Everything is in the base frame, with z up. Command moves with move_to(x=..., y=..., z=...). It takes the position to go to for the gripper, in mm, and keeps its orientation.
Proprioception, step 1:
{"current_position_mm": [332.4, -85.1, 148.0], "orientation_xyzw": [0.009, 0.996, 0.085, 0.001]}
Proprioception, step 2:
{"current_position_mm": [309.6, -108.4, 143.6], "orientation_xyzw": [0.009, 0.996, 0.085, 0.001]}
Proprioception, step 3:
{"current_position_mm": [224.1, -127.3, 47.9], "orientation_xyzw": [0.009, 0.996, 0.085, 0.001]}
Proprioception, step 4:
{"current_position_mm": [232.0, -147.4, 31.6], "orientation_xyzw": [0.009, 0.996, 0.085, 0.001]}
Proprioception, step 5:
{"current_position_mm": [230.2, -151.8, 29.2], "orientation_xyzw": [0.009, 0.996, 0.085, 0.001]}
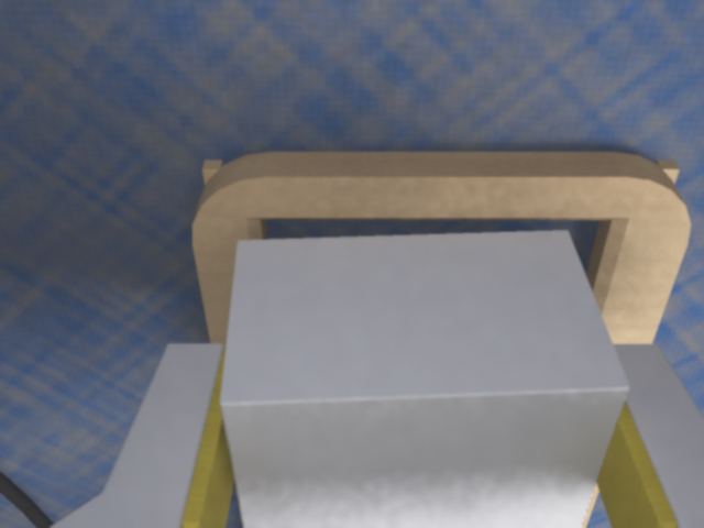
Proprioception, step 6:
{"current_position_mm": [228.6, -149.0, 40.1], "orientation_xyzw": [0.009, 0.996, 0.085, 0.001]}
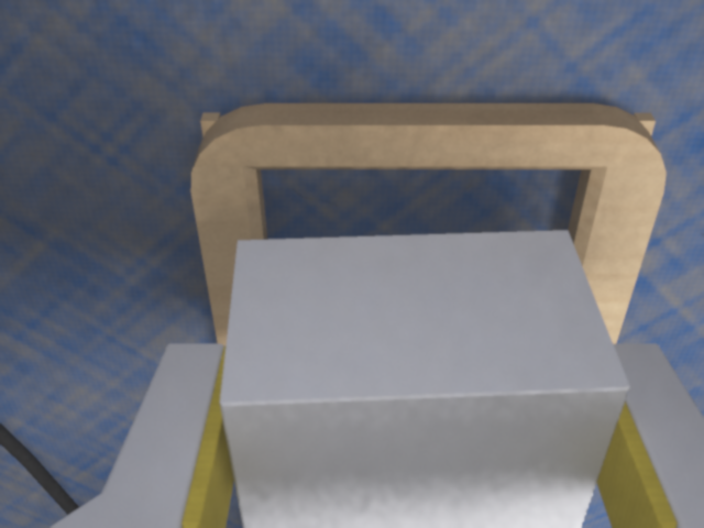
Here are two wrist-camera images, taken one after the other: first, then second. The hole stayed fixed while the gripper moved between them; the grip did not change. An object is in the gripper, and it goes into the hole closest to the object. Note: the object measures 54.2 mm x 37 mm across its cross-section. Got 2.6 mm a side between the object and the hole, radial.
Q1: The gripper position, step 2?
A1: [309.6, -108.4, 143.6]
